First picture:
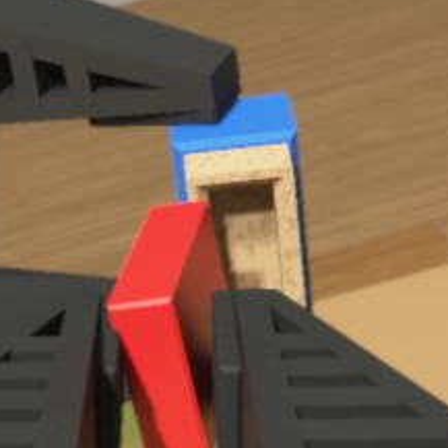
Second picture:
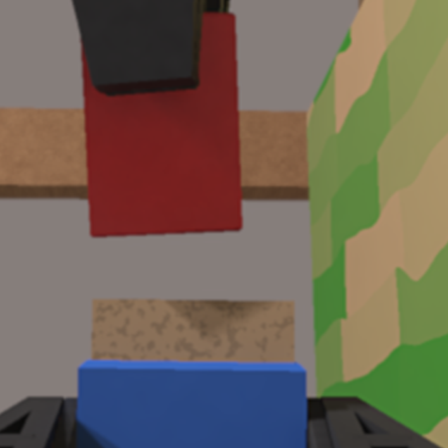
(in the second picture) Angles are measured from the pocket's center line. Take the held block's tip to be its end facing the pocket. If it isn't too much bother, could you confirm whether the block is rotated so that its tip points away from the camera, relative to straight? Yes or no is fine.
Yes
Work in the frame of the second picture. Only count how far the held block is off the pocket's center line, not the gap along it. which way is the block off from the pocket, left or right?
left
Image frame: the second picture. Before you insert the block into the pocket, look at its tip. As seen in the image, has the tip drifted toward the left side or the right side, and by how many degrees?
The right side, 3 degrees
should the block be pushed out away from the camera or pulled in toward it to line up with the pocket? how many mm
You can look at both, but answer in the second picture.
pushed out away from the camera, 6 mm
